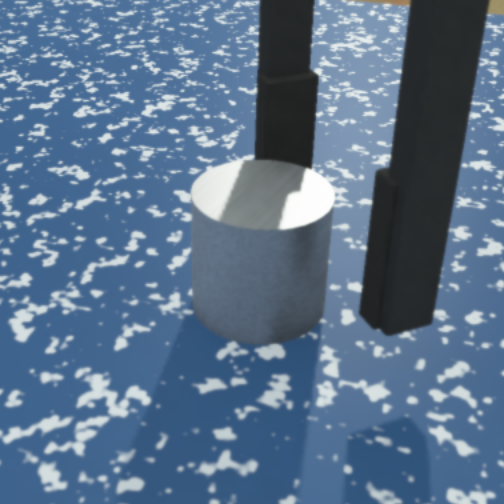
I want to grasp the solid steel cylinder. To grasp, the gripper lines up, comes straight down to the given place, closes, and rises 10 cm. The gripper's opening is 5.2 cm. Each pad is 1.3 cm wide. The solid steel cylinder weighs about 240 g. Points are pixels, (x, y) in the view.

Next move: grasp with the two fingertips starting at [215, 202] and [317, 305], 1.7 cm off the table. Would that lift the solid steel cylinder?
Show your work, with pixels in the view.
Way in: clear.
The fingers overlap it by 1.6 cm from their tips.
Width at the pads: 3.4 cm
Once gripped, the pads press on it head-on.
Weight: about 240 g
Center of mass: [260, 249], 0.0 cm horizontally from the middle of where it's gripped
The pads can hold that.
Answer: Yes.
